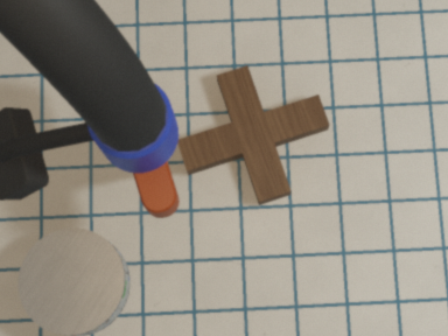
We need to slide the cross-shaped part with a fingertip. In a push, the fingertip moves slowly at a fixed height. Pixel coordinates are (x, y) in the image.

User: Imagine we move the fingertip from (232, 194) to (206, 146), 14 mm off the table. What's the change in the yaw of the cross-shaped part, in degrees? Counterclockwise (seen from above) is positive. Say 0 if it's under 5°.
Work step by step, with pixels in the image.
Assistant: In the image, it goes mostly up.
The center of mass is at (253, 134).
The push's line passes left of the center of mass.
Pushing up, left of the center of mass, turns it clockwise.
Answer: -18
